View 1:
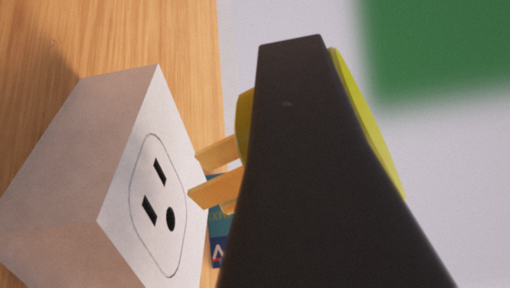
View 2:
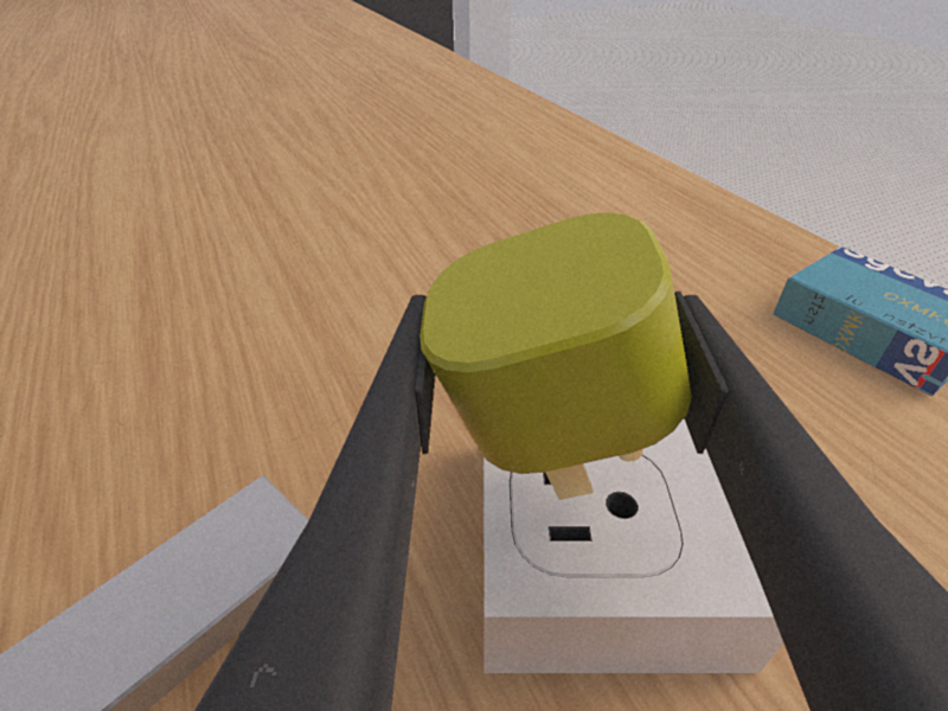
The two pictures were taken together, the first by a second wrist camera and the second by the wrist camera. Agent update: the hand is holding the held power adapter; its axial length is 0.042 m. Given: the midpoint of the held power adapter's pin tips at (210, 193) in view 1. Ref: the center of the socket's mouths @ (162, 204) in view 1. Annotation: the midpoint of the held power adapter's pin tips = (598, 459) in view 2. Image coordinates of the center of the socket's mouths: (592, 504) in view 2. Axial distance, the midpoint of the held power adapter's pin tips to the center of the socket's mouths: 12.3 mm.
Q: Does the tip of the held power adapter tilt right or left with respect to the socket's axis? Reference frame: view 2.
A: right
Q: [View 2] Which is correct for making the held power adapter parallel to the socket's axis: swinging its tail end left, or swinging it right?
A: right
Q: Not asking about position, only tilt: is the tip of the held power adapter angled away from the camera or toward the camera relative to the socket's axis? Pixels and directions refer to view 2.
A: away
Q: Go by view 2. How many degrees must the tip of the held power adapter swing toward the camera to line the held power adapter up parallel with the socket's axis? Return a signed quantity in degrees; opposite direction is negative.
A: 7
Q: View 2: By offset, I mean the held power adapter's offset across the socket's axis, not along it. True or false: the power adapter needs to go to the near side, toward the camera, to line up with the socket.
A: True
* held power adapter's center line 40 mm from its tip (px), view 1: (362, 127)
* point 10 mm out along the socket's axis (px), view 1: (201, 198)
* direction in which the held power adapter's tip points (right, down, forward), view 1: [-0.85, 0.40, 0.35]
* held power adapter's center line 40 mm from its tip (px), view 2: (538, 291)
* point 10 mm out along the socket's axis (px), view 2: (598, 473)
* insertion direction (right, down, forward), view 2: [0.00, 0.76, 0.64]
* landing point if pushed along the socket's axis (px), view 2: (590, 499)
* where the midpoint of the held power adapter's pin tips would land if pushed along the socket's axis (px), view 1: (163, 199)
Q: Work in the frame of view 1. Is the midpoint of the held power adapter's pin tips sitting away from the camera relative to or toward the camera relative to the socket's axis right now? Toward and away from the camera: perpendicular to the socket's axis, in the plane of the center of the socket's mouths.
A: away
